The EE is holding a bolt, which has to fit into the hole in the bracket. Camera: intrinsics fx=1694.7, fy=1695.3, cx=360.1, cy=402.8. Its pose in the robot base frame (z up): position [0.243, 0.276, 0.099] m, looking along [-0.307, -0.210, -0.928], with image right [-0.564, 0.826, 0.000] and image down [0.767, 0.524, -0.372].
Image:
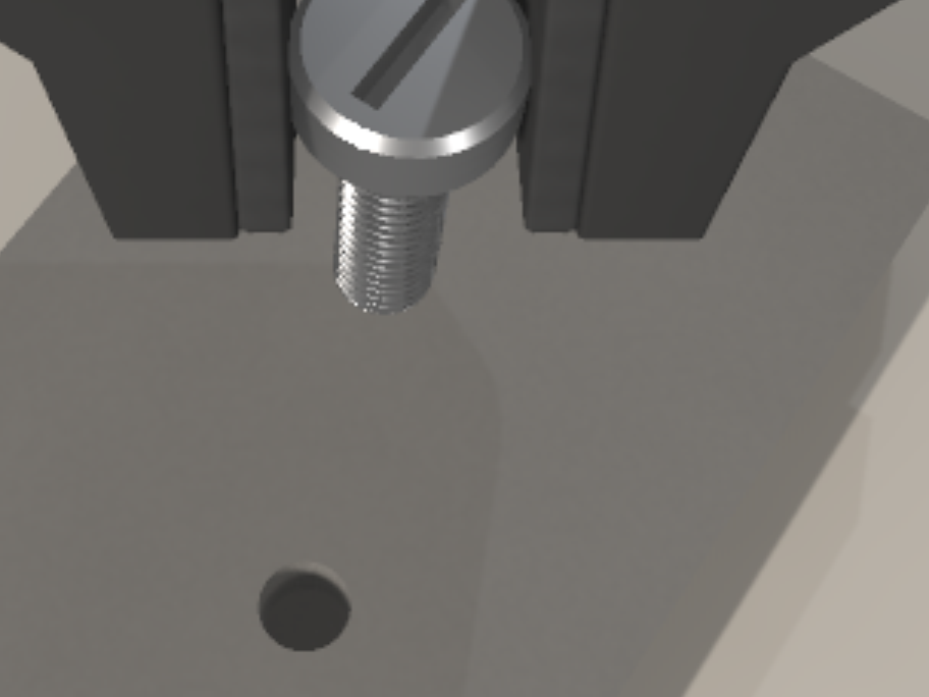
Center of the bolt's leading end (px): (383, 270)

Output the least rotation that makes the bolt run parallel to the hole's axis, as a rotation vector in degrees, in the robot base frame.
[2, 1, 0]
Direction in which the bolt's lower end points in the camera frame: [-0.04, 0.37, 0.93]

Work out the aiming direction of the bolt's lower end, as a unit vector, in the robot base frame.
[0.02, -0.04, -1.00]
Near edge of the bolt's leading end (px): (385, 316)

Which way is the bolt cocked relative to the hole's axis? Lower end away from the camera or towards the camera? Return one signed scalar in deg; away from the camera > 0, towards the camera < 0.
0
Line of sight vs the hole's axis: 15 degrees

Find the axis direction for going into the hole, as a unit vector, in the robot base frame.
[0.00, 0.00, -1.00]

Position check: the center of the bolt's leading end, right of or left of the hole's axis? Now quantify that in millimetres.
Right, 5.0 mm

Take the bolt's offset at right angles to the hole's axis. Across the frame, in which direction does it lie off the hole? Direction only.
right
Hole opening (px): (304, 606)
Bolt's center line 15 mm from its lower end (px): (403, 107)
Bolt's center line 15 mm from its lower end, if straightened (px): (388, 106)
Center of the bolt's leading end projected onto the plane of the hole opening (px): (377, 477)

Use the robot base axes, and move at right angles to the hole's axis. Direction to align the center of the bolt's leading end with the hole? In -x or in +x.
+x

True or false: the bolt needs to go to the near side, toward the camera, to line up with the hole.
True

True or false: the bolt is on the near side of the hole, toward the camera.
False
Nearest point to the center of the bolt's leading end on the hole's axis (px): (284, 437)
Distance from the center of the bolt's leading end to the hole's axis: 9.8 mm
